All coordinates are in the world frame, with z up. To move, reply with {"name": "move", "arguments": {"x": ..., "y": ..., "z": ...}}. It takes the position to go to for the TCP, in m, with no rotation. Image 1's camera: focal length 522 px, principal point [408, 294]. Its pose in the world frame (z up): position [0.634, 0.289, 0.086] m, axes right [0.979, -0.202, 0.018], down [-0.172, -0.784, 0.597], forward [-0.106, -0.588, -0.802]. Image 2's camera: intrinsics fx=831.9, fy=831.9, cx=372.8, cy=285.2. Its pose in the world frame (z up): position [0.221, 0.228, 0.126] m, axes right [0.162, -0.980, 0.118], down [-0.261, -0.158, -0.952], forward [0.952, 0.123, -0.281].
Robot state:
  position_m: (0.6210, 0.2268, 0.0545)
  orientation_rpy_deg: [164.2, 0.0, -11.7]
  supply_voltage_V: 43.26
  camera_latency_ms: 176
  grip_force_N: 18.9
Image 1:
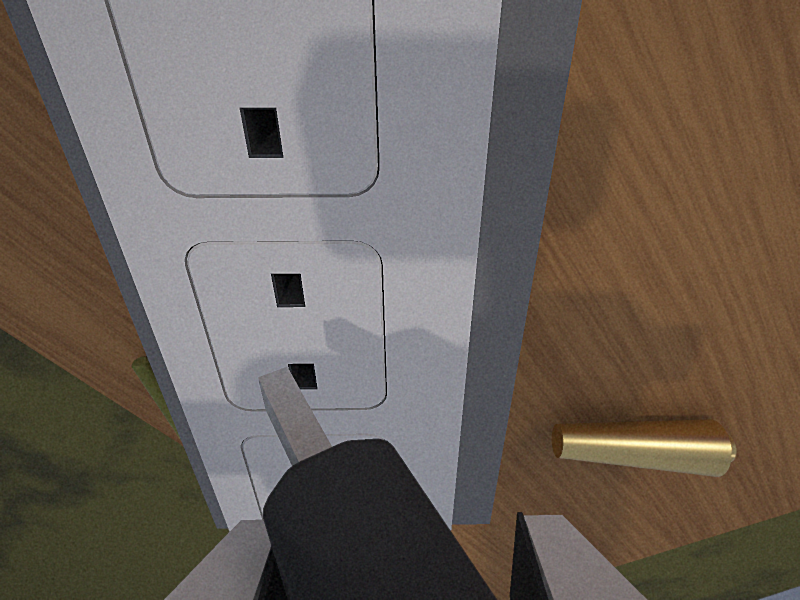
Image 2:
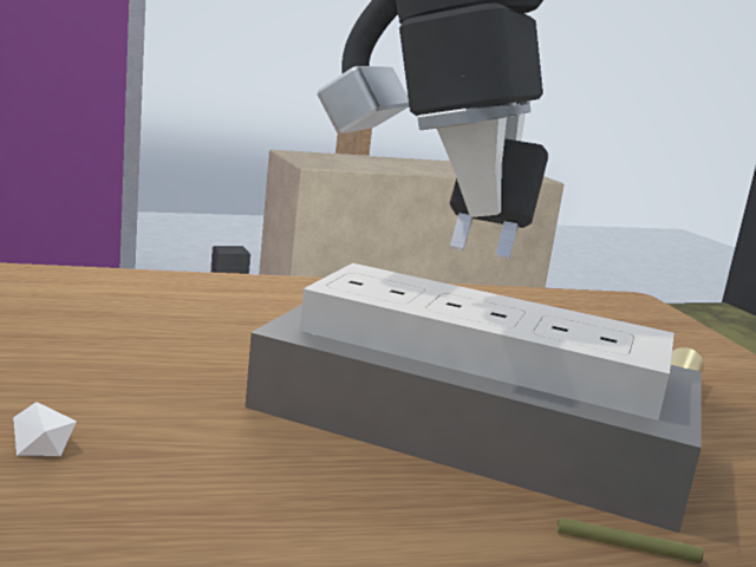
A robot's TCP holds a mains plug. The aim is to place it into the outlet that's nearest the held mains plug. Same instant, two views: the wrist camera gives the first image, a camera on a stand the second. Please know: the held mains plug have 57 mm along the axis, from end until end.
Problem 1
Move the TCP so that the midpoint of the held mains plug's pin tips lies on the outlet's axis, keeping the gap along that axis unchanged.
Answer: {"name": "move", "arguments": {"x": 0.6174, "y": 0.2242, "z": 0.0545}}

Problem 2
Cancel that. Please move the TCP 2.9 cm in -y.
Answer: {"name": "move", "arguments": {"x": 0.6210, "y": 0.1978, "z": 0.0545}}
